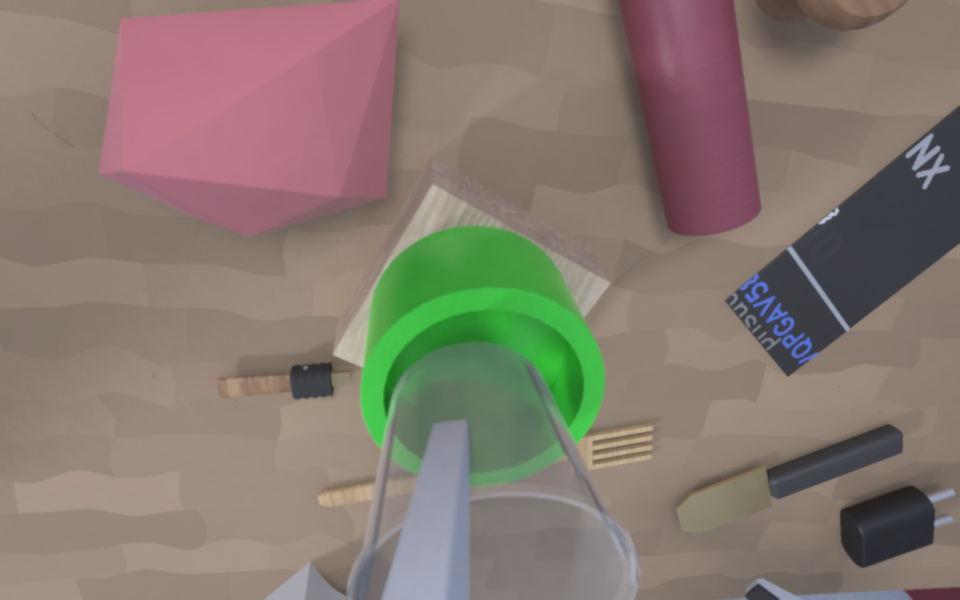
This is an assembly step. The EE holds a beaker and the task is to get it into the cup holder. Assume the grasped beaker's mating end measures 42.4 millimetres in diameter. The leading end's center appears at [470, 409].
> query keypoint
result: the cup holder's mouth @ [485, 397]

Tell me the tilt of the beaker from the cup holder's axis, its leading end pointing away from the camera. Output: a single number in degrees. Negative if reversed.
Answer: 0
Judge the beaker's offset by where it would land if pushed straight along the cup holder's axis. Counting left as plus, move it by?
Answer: -4.4 mm
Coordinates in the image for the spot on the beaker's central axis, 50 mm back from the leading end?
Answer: [493, 576]
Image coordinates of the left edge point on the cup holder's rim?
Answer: [385, 414]
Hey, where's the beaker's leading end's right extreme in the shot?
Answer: [548, 396]
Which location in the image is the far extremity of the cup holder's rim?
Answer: [496, 470]
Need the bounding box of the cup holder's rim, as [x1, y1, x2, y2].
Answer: [383, 310, 583, 472]
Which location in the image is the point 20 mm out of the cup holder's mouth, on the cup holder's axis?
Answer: [494, 448]
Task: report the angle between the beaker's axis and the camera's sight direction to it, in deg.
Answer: 39 degrees
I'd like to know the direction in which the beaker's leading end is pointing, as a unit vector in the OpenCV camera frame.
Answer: [-0.10, -0.48, 0.87]
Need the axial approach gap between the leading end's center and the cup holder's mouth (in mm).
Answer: 3.6 mm
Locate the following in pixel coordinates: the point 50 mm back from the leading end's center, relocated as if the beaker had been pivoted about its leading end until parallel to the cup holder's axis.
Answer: [494, 575]
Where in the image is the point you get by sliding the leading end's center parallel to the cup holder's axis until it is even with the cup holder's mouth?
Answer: [469, 401]
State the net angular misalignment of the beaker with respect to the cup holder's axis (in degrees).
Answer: 0 degrees
